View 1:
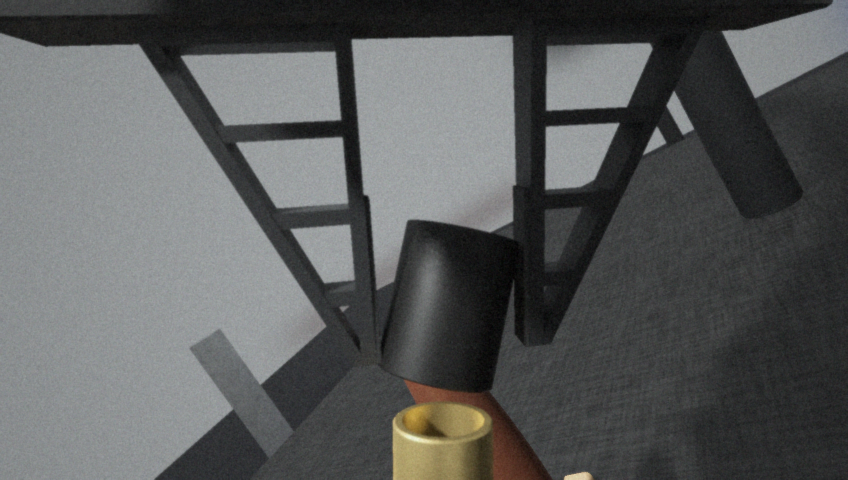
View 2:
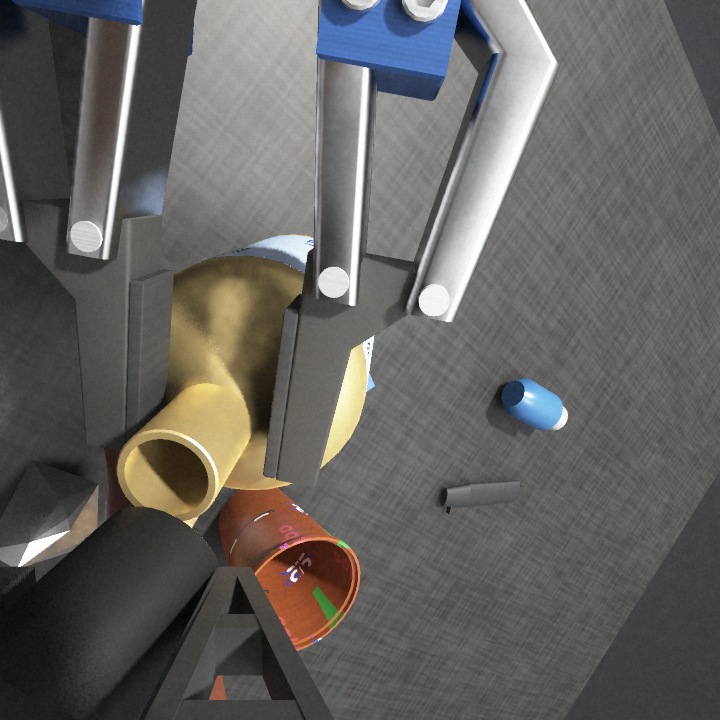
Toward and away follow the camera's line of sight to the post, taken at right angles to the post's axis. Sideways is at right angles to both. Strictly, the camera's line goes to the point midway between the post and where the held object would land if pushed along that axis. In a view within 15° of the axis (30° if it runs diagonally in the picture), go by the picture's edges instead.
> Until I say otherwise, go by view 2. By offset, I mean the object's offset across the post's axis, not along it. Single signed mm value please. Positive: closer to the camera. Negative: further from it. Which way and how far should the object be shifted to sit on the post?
10.9

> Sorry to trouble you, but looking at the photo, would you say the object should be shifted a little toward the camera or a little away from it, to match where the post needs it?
toward

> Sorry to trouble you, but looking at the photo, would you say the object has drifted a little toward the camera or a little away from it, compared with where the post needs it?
away

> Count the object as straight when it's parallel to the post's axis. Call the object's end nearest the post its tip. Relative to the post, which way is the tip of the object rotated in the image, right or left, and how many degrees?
Right, 8.2 degrees

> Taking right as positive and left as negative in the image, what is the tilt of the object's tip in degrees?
8.2°

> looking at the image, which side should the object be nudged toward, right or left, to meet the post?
left

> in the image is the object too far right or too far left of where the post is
too far right

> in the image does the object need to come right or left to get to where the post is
left

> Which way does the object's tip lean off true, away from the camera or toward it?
Toward

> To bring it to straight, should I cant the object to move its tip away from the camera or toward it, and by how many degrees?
Tip away from the camera, 11.8°

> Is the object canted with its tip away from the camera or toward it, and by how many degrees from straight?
Tip toward the camera, 11.8°
